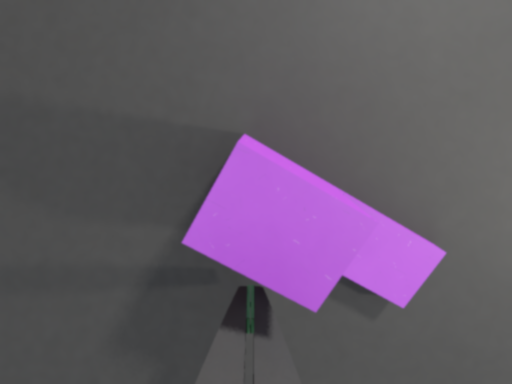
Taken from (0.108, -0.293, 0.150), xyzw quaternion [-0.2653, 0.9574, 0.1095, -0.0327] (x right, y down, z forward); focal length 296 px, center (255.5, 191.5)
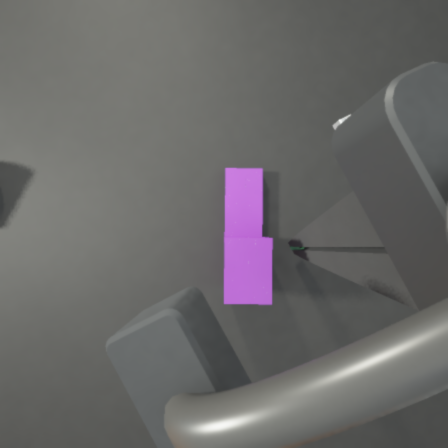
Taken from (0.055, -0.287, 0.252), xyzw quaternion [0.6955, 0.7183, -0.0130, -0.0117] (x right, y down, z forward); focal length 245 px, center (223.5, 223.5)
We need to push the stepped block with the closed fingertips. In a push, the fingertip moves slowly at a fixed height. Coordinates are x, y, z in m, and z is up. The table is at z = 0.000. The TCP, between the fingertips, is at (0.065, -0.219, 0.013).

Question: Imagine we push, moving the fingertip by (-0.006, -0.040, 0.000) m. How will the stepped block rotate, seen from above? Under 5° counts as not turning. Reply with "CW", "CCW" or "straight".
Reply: CCW

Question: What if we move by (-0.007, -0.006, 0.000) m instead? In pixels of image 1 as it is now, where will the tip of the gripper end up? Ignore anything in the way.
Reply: (268, 288)
